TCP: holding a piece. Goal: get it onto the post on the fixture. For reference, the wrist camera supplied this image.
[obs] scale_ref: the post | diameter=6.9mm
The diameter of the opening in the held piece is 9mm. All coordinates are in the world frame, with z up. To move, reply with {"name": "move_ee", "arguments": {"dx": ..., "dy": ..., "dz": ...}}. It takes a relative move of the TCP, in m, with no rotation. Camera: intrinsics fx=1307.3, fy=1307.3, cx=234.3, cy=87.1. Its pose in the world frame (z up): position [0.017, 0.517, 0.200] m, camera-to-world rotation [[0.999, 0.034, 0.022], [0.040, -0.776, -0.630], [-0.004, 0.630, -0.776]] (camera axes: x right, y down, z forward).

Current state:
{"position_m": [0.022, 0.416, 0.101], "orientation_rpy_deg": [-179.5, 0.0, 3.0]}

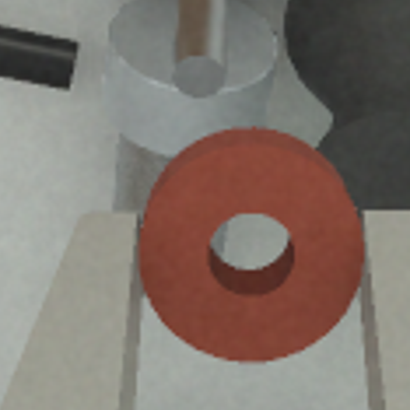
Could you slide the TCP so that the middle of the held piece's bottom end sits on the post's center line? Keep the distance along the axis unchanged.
{"name": "move_ee", "arguments": {"dx": -0.006, "dy": 0.000, "dz": 0.000}}
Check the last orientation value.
[-179.5, 0.0, 3.0]
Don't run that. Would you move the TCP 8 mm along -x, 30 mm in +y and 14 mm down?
{"name": "move_ee", "arguments": {"dx": -0.008, "dy": 0.030, "dz": -0.014}}
